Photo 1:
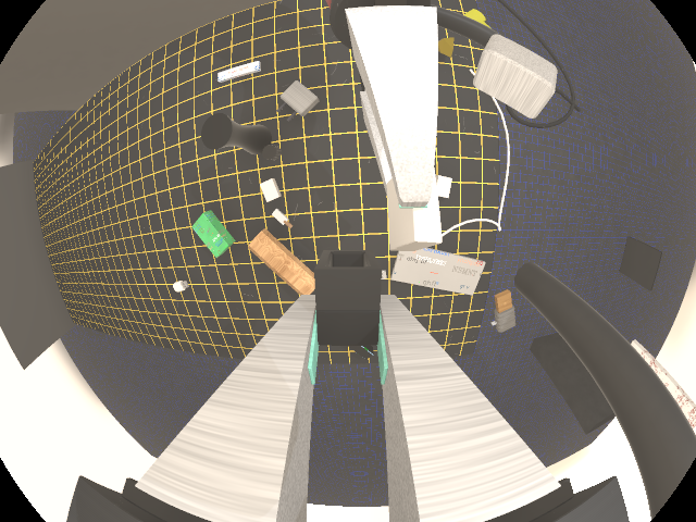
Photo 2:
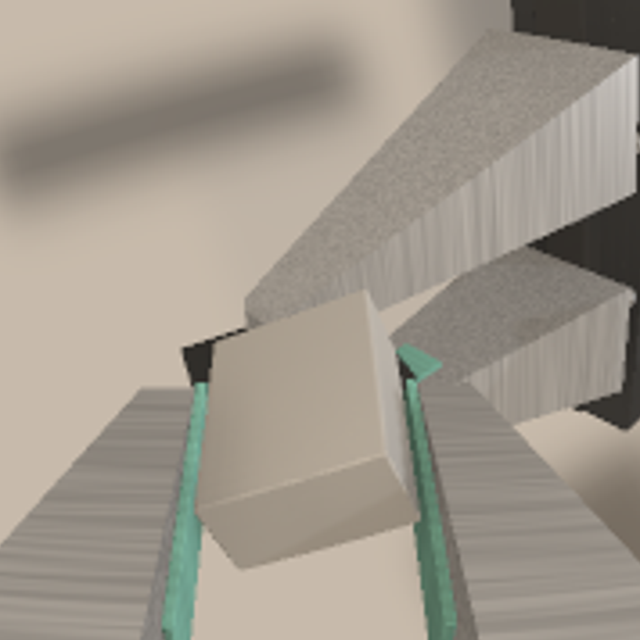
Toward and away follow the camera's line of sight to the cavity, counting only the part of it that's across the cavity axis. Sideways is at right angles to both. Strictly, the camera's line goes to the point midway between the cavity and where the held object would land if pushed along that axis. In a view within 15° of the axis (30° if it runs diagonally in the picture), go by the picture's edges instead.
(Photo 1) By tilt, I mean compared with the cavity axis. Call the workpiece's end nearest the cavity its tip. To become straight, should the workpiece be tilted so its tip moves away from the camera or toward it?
It should be tilted so its tip moves away from the camera.

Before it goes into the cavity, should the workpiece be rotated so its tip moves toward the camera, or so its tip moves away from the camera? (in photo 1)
It should be rotated so its tip moves away from the camera.

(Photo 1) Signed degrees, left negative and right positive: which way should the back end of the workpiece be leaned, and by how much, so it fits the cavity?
+3°

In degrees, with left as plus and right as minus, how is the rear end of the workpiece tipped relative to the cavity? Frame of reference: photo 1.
+3°

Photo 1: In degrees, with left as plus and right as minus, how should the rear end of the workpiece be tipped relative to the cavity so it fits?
-3°

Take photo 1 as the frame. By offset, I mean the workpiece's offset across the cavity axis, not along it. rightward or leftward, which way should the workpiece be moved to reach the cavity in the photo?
leftward

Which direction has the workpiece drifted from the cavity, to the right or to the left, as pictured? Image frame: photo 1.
It has drifted to the right.

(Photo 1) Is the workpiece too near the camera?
No

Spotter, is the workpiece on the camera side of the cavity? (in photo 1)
No
